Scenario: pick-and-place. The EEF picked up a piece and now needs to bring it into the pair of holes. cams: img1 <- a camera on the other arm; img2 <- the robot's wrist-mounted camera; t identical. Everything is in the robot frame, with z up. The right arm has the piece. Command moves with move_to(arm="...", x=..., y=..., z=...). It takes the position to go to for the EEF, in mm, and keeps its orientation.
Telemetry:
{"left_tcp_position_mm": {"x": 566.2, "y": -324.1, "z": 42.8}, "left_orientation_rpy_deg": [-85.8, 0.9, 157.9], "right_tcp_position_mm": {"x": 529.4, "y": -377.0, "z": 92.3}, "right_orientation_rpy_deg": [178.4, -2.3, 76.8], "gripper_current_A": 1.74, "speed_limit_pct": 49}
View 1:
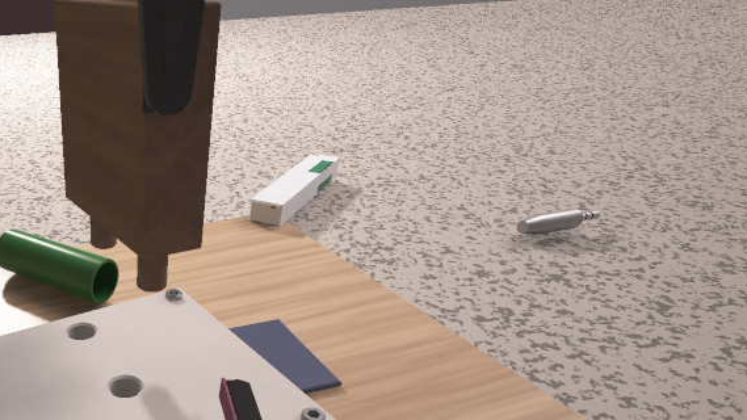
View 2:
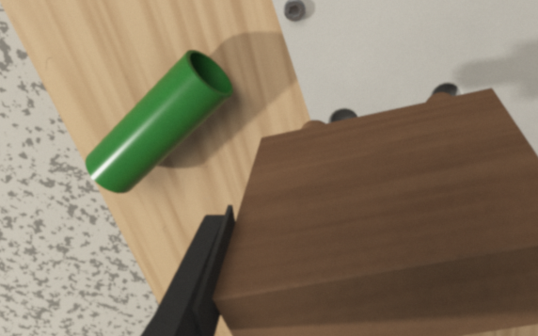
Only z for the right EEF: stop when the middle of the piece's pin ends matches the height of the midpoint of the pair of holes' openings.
move_to(arm="right", x=529.4, y=-377.0, z=65.2)
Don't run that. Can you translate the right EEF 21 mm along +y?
move_to(arm="right", x=529.4, y=-356.0, z=92.3)
